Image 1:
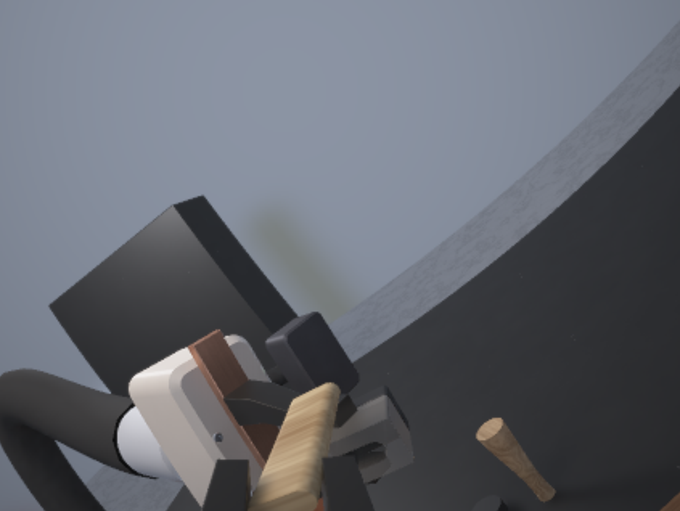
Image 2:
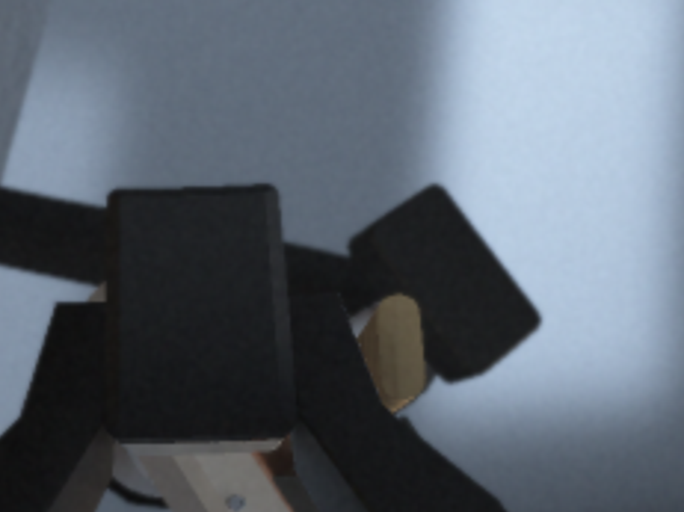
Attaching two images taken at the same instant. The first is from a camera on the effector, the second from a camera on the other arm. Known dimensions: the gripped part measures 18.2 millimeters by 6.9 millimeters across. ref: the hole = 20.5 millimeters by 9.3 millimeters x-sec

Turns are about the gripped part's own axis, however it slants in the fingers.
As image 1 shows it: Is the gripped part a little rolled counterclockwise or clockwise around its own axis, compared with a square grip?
counterclockwise

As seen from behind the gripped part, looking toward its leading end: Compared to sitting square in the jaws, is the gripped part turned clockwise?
no

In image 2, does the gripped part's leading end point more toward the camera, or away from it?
toward

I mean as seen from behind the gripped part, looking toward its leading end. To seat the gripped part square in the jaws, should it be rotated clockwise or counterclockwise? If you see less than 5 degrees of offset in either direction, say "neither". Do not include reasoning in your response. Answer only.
clockwise
